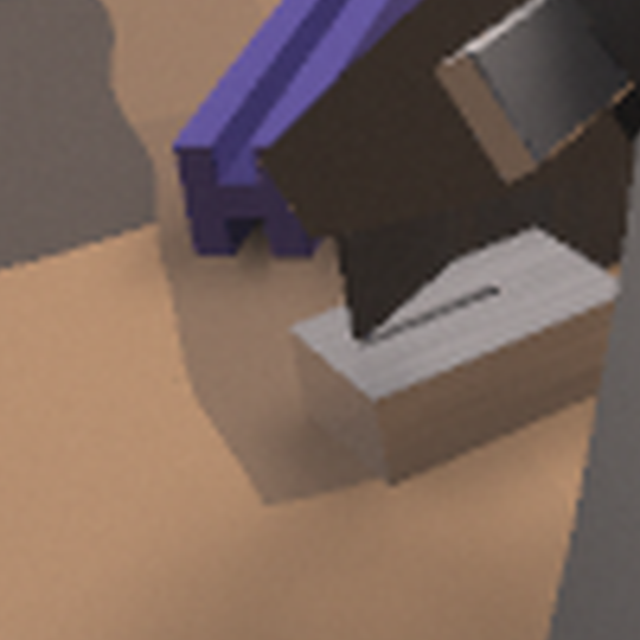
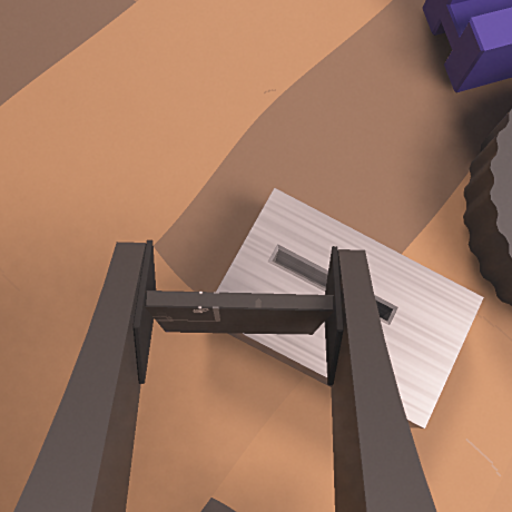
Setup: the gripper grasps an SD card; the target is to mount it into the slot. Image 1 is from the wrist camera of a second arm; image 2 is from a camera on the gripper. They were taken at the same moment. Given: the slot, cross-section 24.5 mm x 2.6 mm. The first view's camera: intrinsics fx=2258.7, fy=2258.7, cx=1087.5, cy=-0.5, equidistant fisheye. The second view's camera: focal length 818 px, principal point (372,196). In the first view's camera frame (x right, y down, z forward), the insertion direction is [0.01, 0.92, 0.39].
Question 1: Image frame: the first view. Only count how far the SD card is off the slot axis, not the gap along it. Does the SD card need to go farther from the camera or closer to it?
Farther from the camera, by 19.3 mm.

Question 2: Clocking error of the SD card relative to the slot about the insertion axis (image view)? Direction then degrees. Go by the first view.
CCW 26 deg

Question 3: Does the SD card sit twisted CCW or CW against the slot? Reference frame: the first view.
It sits twisted 26° CCW.

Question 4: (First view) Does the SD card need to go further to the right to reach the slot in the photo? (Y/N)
Y

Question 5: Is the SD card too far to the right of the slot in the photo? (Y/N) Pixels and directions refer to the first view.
N

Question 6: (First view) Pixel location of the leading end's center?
(406,298)

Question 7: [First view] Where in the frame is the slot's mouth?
(429,313)

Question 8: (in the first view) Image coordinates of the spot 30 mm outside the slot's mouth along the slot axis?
(401,134)

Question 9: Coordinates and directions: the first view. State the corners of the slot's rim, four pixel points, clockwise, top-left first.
(355,338), (492,282), (501,288), (363,345)

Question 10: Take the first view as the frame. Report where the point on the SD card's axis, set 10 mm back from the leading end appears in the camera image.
(396,236)

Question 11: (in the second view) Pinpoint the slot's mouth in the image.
(333,284)

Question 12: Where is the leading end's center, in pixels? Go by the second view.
(240,327)

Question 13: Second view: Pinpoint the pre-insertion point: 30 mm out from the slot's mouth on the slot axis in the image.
(355,254)

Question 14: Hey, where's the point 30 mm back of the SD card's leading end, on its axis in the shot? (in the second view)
(241,302)

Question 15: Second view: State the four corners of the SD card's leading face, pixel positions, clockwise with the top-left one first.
(166,319), (312,322), (312,334), (165,332)

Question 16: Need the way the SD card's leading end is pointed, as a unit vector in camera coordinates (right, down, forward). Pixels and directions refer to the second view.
[-0.16, 0.26, 0.95]

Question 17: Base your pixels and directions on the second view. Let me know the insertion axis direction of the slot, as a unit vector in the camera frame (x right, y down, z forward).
[-0.16, 0.26, 0.95]

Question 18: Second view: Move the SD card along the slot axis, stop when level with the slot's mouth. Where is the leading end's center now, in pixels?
(239,335)

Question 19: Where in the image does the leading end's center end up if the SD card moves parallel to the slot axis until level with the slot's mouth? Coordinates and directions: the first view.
(421,382)

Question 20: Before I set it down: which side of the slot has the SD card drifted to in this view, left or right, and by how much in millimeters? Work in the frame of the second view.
Left, 17.0 millimeters

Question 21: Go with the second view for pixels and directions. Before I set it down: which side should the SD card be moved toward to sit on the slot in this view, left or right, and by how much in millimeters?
Right, 17.0 millimeters

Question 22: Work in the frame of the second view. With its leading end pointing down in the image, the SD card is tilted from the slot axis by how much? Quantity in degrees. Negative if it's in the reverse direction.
0
